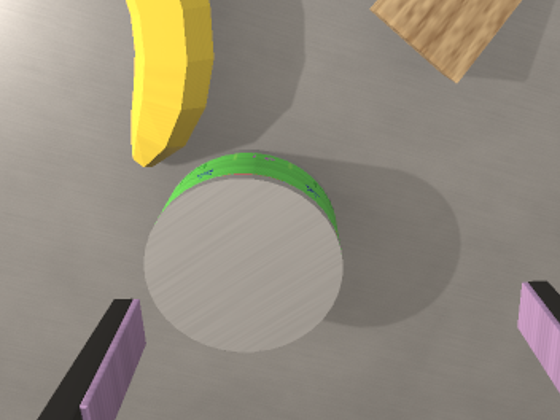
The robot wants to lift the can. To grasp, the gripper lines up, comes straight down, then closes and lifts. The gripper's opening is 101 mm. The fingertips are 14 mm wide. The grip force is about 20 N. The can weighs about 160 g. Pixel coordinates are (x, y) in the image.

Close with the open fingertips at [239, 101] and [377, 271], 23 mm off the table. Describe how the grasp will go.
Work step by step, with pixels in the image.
Way in: clear.
The fingers overlap it by 12 mm from their tips.
They only catch its edge, so the first finger pushes it aside.
Answer: A finger catches its edge, and pushes it aside.
